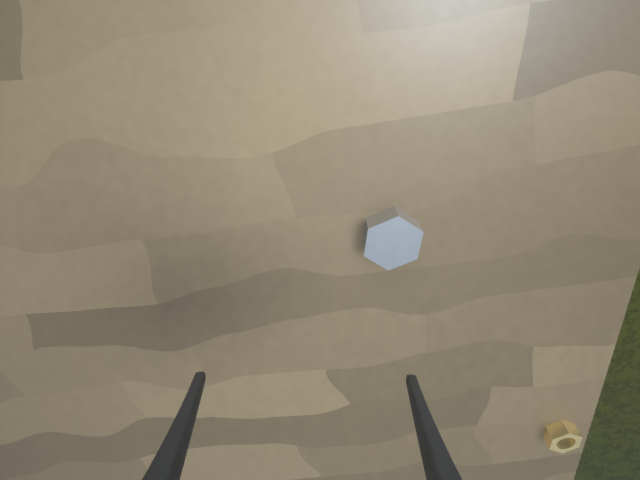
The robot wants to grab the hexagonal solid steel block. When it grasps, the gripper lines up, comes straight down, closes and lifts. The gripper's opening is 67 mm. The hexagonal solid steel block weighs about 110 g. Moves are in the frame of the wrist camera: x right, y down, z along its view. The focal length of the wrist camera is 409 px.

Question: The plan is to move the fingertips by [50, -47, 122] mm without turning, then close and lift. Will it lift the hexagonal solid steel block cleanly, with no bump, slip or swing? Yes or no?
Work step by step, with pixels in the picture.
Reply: Open fingertips: [338, 237] and [444, 239]
Their height above the table: 7 mm
Way in: clear.
The fingers overlap it by 8 mm from their tips.
Width at the pads: 33 mm
Once gripped, the pads press on it head-on.
Weight: about 110 g
Center of mass: [391, 238], 0 mm horizontally from the middle of where it's gripped
The pads can hold that.
Answer: Yes

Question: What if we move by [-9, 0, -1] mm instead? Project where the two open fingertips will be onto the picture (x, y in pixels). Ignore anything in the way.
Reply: [177, 376] and [380, 378]

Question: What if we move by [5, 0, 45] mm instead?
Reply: [246, 341] and [396, 343]
